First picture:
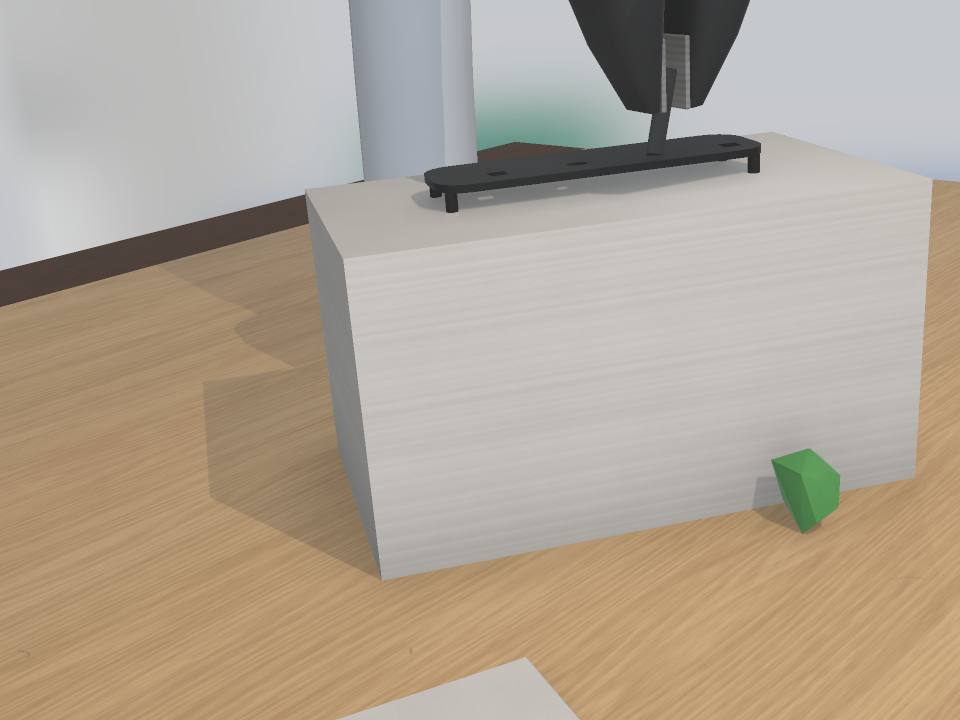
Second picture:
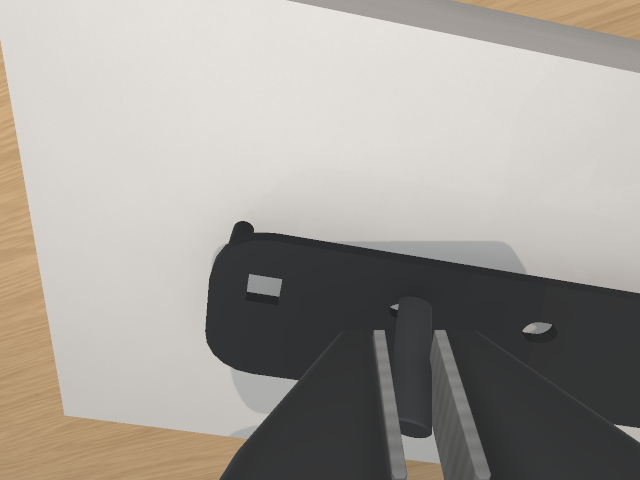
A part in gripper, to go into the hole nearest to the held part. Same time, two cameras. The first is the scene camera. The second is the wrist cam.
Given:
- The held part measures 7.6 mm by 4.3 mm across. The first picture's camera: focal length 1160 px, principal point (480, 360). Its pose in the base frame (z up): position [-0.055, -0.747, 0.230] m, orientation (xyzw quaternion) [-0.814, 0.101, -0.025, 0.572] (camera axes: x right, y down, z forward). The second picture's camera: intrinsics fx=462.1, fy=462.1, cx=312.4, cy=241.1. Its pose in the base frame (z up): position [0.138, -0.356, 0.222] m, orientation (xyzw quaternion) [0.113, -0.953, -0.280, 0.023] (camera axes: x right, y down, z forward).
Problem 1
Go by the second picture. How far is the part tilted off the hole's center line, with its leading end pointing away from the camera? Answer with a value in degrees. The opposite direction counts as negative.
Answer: 5
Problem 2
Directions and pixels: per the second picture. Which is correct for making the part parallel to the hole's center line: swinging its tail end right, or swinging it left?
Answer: right
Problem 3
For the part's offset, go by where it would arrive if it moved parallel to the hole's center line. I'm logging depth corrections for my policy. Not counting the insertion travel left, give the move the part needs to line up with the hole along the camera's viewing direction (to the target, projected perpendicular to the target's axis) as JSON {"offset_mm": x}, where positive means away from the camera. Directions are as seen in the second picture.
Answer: {"offset_mm": 3}
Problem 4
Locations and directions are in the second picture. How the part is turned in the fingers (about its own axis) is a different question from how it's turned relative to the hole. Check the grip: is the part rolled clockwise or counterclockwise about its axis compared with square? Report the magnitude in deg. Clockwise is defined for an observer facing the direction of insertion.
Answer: 10 degrees clockwise
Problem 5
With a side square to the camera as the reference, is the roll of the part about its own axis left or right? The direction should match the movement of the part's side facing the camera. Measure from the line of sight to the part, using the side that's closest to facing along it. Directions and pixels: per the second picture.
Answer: right
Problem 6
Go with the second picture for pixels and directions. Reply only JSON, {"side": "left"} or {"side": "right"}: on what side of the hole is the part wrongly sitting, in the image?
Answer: {"side": "right"}
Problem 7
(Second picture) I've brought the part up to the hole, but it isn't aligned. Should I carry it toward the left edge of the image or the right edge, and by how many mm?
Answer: The left edge, 3 mm
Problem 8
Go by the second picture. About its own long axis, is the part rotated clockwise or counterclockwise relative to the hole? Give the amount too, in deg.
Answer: 2 degrees counterclockwise
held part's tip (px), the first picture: (654, 153)
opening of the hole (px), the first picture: (654, 154)
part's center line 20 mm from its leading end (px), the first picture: (662, 104)
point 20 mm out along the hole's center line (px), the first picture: (653, 105)
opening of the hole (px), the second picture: (405, 312)
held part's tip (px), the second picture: (415, 303)
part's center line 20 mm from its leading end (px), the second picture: (412, 367)
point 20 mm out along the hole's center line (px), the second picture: (420, 379)
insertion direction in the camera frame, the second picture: [0.02, -0.54, 0.84]
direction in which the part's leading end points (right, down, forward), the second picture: [0.22, -0.50, 0.84]
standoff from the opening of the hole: 1 mm
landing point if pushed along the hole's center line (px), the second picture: (414, 301)
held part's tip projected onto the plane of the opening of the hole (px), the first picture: (654, 155)
